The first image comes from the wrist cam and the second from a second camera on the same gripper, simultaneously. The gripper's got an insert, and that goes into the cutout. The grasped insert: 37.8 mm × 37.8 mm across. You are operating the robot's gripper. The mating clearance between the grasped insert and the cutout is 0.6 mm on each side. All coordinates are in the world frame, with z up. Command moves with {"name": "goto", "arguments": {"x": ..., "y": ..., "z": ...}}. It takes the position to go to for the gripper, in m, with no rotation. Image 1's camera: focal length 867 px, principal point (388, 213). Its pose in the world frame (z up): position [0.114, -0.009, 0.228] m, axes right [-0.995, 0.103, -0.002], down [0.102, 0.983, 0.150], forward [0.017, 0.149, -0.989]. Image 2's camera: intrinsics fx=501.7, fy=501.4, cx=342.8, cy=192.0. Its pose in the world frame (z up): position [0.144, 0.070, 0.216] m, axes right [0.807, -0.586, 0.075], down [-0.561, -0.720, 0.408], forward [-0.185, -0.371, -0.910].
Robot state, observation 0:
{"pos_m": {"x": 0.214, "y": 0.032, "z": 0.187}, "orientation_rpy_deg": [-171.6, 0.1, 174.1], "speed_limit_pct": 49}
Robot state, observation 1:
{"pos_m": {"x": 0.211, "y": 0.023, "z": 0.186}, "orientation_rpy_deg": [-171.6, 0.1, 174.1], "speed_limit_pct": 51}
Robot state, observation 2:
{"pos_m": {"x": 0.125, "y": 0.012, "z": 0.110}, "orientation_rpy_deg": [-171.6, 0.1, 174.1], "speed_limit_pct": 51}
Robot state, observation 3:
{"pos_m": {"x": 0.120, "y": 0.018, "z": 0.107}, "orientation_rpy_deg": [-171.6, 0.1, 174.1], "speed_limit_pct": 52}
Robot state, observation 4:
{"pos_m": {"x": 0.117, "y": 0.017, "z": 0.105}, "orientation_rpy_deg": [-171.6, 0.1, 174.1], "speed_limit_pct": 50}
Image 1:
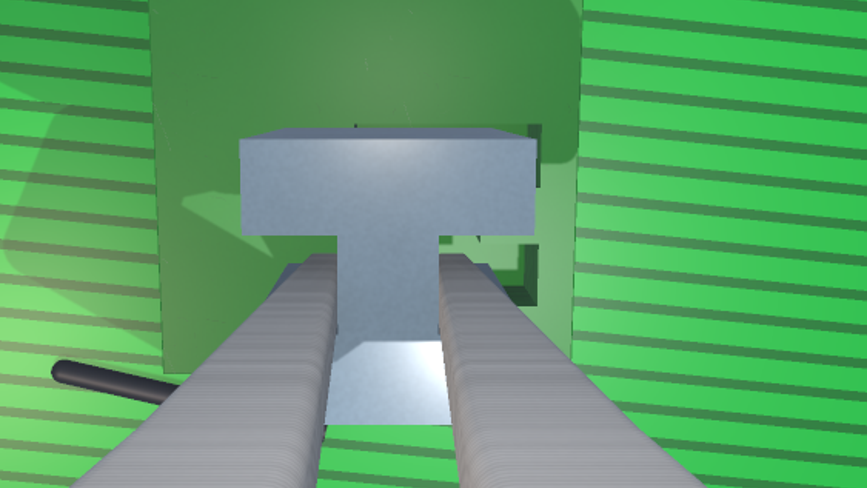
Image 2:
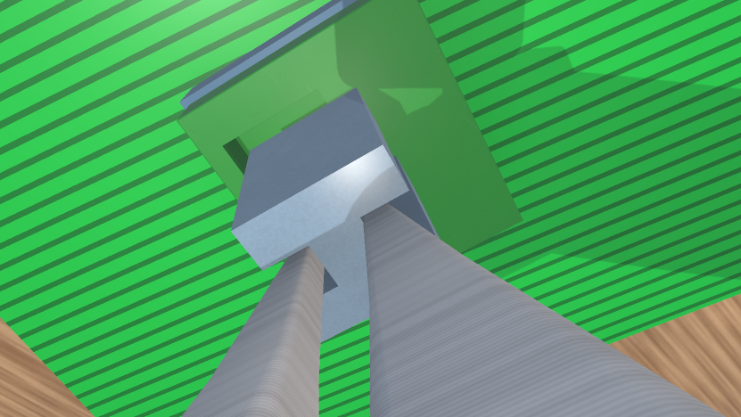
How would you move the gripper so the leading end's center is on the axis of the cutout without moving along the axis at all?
{"name": "goto", "arguments": {"x": 0.105, "y": 0.019, "z": 0.105}}

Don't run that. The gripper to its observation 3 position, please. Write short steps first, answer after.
Now at {"x": 0.117, "y": 0.017, "z": 0.105}
Move by {"x": 0.003, "y": 0.001, "z": 0.002}
x: 0.117 + 0.003 = 0.120
y: 0.017 + 0.001 = 0.018
z: 0.105 + 0.002 = 0.107
So: {"name": "goto", "arguments": {"x": 0.120, "y": 0.018, "z": 0.107}}

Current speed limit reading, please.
50%

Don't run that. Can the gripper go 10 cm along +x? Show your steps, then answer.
Now at {"x": 0.117, "y": 0.017, "z": 0.105}
Move by {"x": 0.100, "y": 0.000, "z": 0.000}
x: 0.117 + 0.100 = 0.217
y: 0.017 + 0.000 = 0.017
z: 0.105 + 0.000 = 0.105
So: {"name": "goto", "arguments": {"x": 0.217, "y": 0.017, "z": 0.105}}
